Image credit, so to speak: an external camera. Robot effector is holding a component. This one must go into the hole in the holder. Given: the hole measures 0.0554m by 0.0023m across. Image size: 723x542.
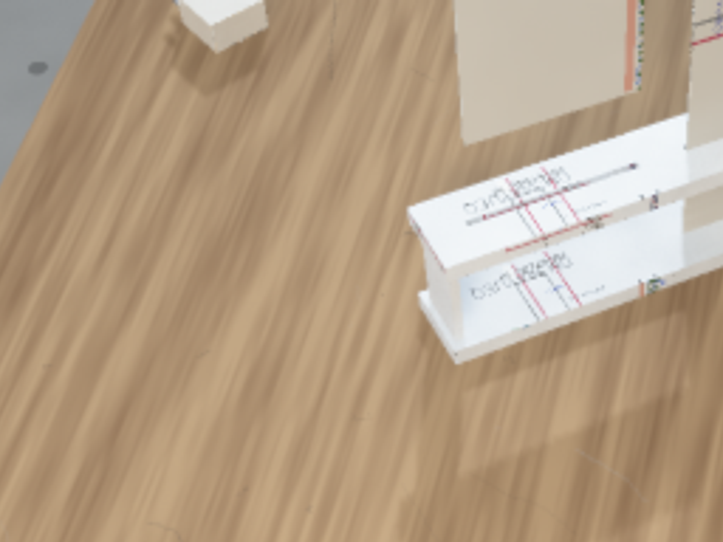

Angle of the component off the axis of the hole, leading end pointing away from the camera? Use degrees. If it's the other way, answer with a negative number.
0

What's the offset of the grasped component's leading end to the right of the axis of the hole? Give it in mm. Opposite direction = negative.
0.6

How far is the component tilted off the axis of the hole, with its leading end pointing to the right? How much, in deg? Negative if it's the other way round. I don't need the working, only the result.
-1

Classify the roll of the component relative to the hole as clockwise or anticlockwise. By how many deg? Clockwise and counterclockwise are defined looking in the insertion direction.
0°

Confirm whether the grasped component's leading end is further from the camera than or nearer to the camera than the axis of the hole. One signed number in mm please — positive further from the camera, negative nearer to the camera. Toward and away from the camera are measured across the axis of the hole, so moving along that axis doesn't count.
0.2
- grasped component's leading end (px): [553, 117]
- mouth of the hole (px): [553, 193]
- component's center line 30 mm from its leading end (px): [552, 26]
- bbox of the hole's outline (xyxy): [464, 162, 639, 226]
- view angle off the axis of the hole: 47°
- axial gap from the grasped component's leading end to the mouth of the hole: 27.6 mm
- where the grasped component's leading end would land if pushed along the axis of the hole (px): [555, 193]
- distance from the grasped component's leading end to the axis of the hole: 0.6 mm
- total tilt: 1°
